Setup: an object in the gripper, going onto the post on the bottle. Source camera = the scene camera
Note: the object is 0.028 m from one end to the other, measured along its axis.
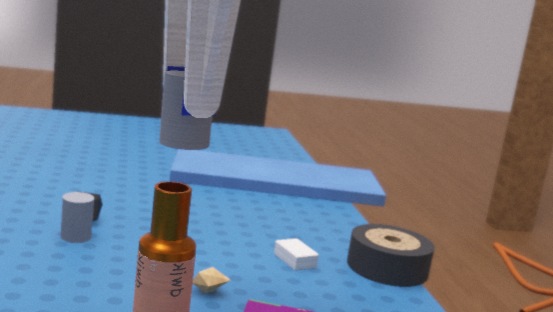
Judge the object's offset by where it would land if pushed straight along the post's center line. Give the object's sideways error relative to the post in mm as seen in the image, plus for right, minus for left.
+2.6 mm
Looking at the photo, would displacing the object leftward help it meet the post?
Yes
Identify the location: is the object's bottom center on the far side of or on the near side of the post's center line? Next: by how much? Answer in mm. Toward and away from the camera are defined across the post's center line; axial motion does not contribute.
far side, 4.9 mm
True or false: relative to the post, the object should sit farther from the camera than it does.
False
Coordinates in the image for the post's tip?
[173, 187]
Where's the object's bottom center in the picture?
[184, 144]
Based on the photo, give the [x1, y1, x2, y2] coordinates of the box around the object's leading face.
[159, 138, 209, 150]
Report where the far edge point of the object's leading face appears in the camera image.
[184, 138]
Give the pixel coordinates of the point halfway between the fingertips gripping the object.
[188, 108]
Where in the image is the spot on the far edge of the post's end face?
[174, 181]
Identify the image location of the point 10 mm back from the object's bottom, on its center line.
[186, 119]
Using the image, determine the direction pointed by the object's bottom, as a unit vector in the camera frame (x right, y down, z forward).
[-0.10, 0.97, 0.22]
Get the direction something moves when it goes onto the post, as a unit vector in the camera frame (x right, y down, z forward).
[-0.11, 0.96, 0.26]
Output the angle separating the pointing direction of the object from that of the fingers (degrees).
4°
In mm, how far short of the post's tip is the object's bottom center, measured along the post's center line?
16.5 mm
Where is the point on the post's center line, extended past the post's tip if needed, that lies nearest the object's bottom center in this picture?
[177, 146]
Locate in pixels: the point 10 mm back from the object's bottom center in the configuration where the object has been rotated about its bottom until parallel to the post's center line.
[186, 119]
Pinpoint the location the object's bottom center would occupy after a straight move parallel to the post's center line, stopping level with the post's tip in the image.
[180, 183]
